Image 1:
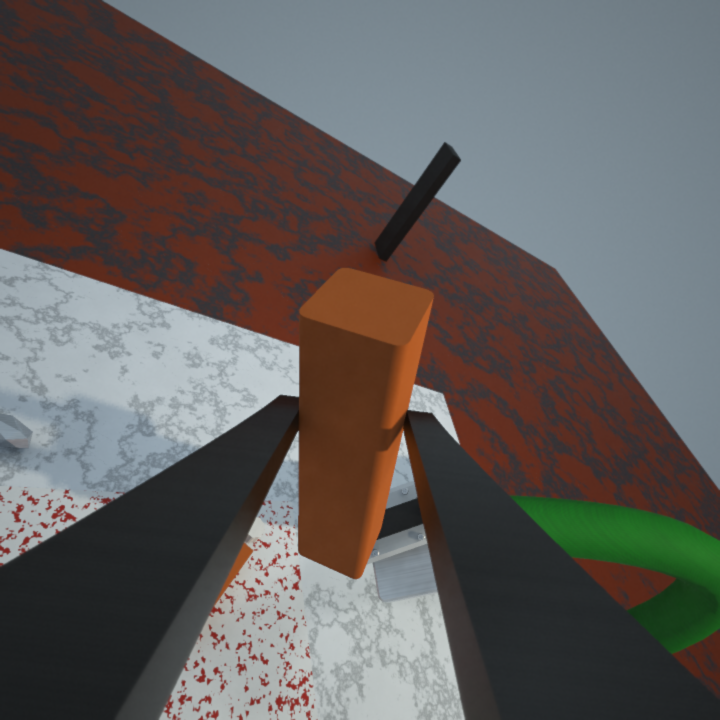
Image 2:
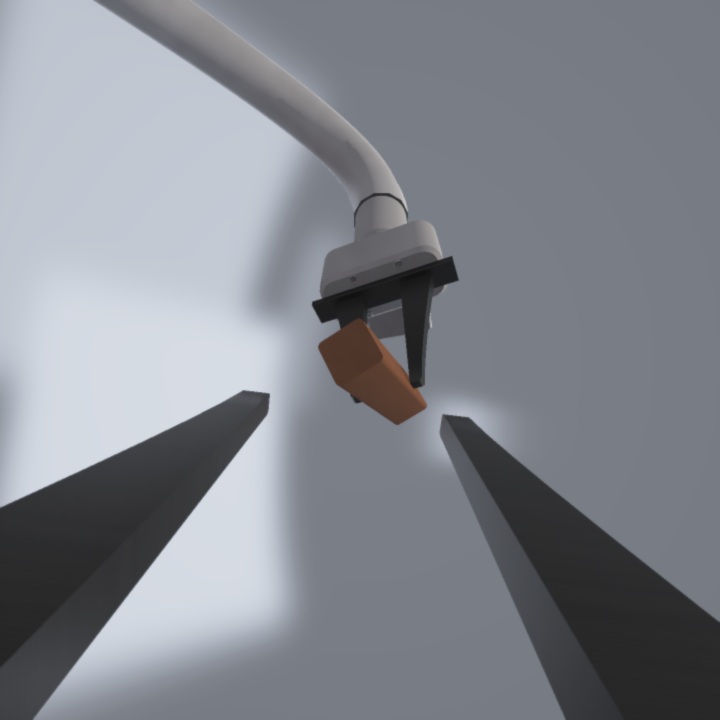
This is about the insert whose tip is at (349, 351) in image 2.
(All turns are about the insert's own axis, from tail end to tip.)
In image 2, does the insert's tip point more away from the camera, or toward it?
Toward

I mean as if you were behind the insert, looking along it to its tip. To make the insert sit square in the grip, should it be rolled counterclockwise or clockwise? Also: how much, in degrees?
Counterclockwise, 17 degrees

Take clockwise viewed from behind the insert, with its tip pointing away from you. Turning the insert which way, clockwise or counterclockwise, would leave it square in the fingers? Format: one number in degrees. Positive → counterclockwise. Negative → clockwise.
+17

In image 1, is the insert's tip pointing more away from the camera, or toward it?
Away

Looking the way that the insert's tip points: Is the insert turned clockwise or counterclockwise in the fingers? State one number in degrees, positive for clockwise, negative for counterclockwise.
+17
